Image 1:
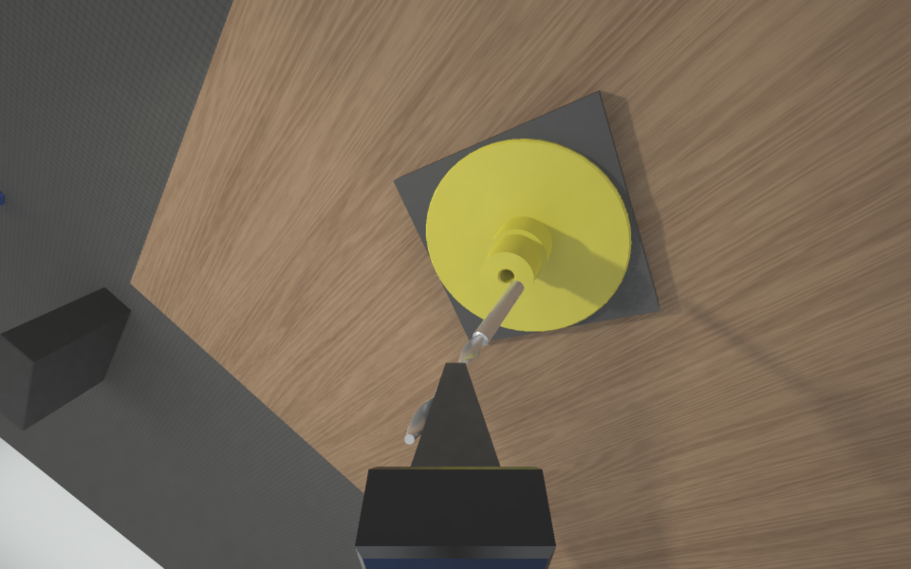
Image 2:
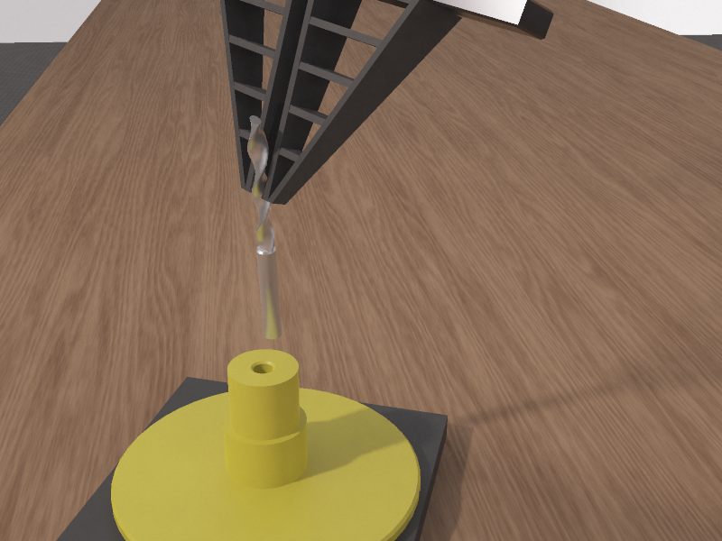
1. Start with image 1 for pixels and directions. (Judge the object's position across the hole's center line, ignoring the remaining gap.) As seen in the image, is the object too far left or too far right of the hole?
Too far right
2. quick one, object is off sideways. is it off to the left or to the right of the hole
to the right
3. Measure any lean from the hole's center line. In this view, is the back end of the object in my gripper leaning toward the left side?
Yes
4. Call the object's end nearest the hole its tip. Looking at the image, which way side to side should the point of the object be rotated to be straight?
Left
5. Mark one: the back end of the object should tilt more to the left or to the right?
right
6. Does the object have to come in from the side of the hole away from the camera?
No
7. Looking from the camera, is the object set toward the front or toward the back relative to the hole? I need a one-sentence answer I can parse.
It is set toward the front.
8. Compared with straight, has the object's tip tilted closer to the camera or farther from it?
Closer to the camera.
